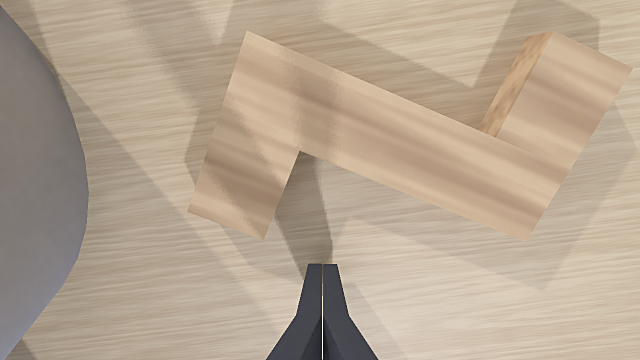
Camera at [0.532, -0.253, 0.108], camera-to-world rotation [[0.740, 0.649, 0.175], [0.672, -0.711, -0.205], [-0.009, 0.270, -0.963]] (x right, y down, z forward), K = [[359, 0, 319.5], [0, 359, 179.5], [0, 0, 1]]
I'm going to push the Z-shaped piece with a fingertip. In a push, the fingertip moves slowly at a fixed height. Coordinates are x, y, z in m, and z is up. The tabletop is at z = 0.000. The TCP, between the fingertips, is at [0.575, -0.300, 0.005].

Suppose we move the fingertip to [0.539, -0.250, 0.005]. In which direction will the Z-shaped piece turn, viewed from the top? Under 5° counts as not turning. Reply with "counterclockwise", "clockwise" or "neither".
clockwise

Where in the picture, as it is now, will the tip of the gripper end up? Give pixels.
[346, 87]

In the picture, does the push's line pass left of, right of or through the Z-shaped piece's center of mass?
Left of it

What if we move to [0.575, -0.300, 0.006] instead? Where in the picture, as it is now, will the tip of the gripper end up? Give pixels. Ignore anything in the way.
[322, 286]

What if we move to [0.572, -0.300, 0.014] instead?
[314, 295]
